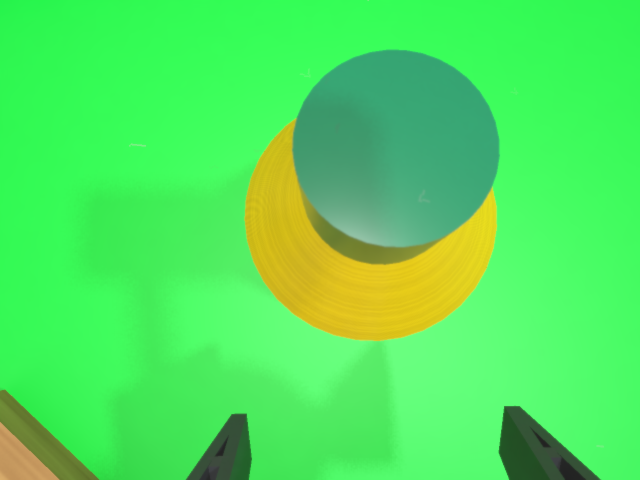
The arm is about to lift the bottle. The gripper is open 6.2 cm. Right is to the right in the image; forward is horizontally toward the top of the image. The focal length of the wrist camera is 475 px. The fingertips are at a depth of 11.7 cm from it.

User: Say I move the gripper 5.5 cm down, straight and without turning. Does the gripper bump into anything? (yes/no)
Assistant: no
